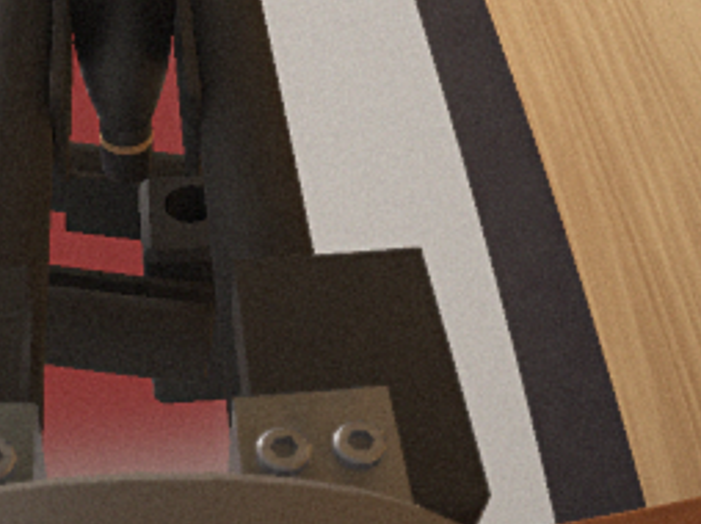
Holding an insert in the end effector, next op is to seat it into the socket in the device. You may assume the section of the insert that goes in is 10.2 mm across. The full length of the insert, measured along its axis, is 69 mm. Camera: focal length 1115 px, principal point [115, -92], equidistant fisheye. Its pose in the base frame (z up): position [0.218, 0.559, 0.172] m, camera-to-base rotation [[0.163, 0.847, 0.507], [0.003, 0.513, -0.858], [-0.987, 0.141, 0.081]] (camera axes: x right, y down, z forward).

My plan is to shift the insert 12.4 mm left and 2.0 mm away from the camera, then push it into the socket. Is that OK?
No. That move goes the wrong way. Tilt the insert's rear end 2° left, pivoting on its leading end. Move the insert 12.4 mm right and 2.0 mm away from the camera. Then slide it straight in.
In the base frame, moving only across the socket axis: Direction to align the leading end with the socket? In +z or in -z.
-z
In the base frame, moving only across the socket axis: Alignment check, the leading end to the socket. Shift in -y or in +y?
-y
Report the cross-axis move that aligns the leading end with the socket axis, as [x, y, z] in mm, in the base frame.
[1.2, -2.2, -12.3]
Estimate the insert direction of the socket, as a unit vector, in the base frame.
[1.00, 0.02, 0.09]
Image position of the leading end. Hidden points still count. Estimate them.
[127, 167]
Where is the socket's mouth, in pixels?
[190, 203]
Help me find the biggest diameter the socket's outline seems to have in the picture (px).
54 px
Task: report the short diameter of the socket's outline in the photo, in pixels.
37 px
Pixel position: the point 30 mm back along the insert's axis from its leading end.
[123, 47]
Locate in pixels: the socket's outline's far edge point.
[189, 185]
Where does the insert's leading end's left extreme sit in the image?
[103, 168]
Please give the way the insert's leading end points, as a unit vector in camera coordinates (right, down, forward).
[0.03, 0.87, 0.49]
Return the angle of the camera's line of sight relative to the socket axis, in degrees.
45°
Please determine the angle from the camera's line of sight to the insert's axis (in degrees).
47°
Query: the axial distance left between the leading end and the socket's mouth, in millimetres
13.5 mm
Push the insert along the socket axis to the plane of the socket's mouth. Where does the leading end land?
[131, 214]
